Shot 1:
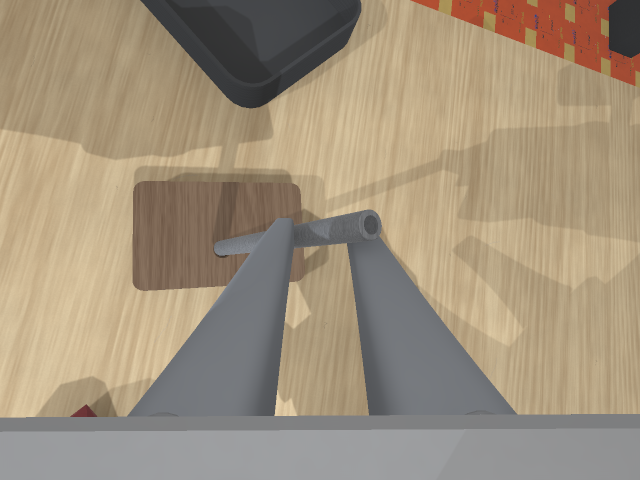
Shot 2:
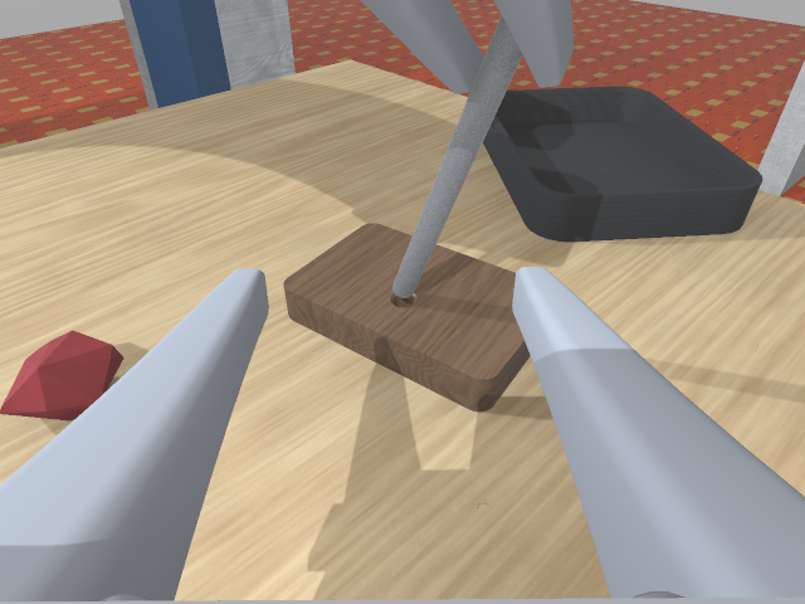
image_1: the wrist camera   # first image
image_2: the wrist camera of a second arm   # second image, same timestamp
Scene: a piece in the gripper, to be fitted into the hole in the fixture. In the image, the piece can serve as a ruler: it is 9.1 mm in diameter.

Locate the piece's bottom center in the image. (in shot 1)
(221, 248)
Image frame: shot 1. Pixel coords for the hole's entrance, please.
(222, 249)
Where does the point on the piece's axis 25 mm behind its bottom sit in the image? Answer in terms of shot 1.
(236, 245)
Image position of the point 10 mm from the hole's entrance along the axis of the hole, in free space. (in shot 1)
(222, 247)
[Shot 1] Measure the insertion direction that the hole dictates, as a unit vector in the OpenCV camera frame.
[-0.24, 0.14, 0.96]
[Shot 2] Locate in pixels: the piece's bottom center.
(403, 289)
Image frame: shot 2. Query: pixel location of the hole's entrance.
(404, 299)
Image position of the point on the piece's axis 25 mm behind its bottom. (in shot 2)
(420, 249)
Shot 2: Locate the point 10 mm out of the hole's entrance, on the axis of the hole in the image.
(404, 279)
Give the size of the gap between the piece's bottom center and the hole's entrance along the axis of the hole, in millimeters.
4.8
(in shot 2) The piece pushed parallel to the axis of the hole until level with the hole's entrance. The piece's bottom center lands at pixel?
(403, 298)
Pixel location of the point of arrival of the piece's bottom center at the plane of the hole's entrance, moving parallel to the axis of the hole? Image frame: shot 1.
(221, 248)
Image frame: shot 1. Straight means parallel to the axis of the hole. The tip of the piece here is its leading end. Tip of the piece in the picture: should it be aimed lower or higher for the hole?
lower
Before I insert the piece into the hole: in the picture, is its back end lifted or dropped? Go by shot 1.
Dropped
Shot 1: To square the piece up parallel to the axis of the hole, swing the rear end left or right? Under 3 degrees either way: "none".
left
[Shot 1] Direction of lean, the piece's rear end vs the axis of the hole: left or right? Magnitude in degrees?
21 degrees right
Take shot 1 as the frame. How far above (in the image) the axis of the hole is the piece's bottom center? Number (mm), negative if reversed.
0.0
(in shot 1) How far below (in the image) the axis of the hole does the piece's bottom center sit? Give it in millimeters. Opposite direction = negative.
0.0
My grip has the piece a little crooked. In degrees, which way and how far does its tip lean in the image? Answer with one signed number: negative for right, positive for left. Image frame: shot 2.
15°
